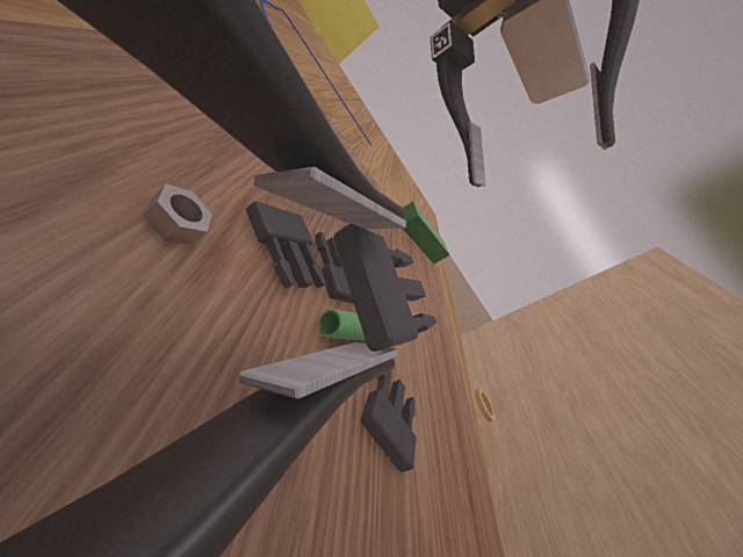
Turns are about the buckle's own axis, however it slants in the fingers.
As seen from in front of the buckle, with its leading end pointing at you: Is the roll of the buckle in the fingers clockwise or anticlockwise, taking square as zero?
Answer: clockwise
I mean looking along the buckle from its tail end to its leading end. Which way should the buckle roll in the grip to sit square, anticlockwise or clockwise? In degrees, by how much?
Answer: clockwise, 26°
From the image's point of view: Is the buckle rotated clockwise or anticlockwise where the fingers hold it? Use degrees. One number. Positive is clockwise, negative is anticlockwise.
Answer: -26
